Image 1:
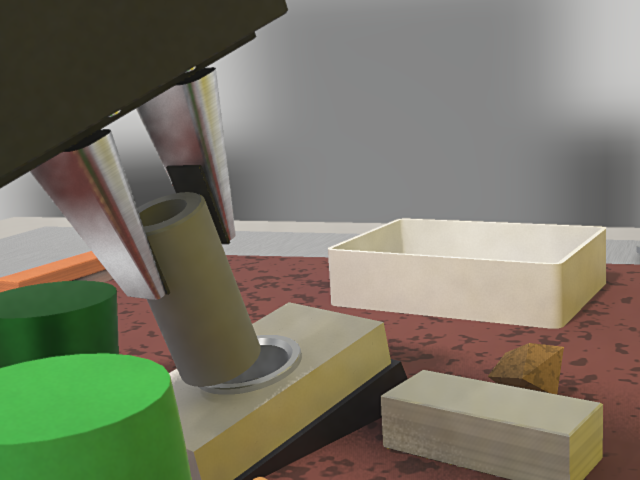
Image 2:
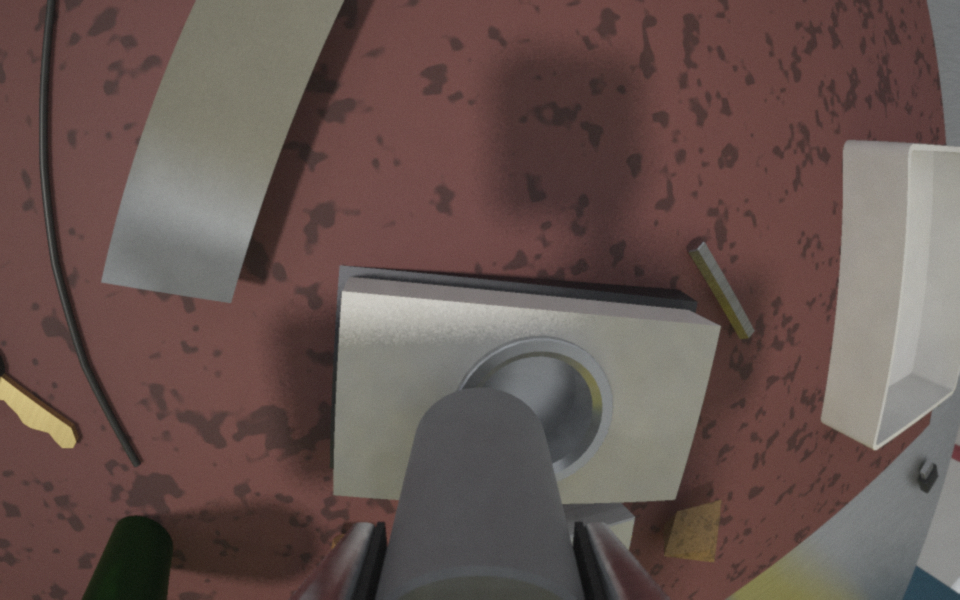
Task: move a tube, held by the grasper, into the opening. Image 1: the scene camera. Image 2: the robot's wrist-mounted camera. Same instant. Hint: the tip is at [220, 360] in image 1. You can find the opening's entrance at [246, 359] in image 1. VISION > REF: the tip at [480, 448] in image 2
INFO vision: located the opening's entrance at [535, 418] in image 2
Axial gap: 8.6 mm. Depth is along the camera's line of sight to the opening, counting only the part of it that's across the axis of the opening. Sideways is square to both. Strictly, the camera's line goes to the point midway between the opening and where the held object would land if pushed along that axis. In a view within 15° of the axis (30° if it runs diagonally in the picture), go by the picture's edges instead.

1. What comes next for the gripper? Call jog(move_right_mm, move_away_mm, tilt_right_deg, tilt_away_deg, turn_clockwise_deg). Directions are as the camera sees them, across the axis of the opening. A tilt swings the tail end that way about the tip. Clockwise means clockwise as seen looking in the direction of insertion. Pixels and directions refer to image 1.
jog(9.5, 12.2, 6, 5, 0)
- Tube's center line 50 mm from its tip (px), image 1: [172, 241]
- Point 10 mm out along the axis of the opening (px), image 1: [241, 336]
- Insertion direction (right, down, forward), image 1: [0.19, 0.93, 0.33]
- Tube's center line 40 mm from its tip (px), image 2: [480, 557]
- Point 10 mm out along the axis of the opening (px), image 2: [545, 436]
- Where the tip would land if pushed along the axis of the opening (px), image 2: [474, 432]
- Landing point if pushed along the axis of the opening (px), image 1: [225, 380]

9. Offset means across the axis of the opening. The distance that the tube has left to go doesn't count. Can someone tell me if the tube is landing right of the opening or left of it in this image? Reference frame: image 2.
It's landing left of it.

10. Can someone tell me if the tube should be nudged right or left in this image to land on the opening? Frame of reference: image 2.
It should be nudged right.
